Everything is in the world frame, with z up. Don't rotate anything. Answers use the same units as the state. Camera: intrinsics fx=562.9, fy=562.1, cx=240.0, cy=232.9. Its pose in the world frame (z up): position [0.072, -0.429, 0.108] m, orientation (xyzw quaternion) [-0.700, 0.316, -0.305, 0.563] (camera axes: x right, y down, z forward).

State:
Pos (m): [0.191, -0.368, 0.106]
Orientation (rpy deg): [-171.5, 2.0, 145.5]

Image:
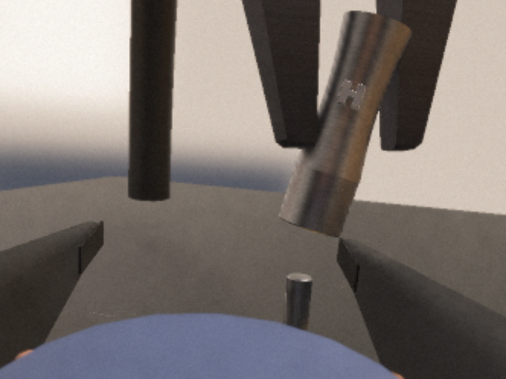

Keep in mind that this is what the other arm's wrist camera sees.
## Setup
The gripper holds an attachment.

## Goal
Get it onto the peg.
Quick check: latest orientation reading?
[-171.5, 2.0, 145.5]
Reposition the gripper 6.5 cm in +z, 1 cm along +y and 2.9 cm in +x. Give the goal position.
[0.220, -0.358, 0.171]
